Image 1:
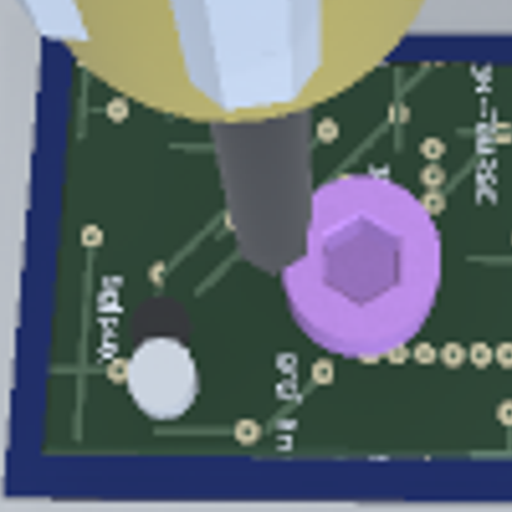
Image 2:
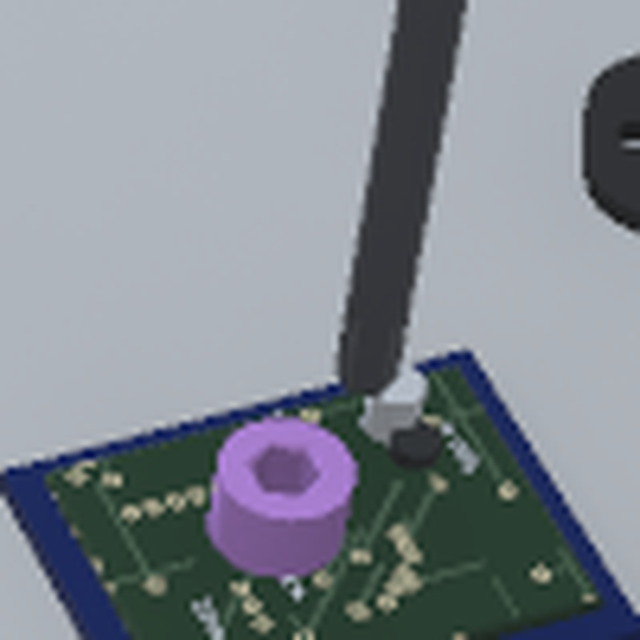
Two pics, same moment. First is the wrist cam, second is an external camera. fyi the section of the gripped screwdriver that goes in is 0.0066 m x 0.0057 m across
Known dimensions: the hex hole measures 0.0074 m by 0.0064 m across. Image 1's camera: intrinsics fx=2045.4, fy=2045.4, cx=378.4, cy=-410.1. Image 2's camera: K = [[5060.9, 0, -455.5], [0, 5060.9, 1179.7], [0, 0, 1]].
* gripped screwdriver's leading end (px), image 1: [274, 236]
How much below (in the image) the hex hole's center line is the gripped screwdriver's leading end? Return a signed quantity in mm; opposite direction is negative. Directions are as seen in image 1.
0.3
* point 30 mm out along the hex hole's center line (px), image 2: [324, 260]
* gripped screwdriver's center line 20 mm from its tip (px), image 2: [391, 233]
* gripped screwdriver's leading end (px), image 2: [365, 377]
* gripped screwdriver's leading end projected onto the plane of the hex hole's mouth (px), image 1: [276, 260]
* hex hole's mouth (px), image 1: [361, 257]
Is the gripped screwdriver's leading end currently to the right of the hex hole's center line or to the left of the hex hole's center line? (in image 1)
left
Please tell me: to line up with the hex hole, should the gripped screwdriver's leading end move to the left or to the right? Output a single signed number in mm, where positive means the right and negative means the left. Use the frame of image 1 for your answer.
7.6
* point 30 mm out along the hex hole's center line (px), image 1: [367, 181]
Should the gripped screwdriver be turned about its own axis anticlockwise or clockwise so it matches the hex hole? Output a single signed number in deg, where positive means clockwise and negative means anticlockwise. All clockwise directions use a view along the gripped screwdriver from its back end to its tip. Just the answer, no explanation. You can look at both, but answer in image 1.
1
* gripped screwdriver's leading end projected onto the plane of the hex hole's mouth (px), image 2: [351, 449]
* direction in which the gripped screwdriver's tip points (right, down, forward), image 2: [0.00, 0.59, 0.81]
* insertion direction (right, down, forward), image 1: [-0.02, 0.48, 0.88]
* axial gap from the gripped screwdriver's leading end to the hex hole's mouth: 10.6 mm
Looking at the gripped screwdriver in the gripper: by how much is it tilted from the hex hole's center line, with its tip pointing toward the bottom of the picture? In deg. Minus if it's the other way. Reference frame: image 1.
-1
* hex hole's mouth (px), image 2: [286, 469]
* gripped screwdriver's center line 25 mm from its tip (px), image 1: [266, 175]
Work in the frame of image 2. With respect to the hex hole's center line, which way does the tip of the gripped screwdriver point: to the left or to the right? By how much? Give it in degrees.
1° right
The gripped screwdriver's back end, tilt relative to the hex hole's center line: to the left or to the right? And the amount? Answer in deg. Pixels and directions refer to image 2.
1° left
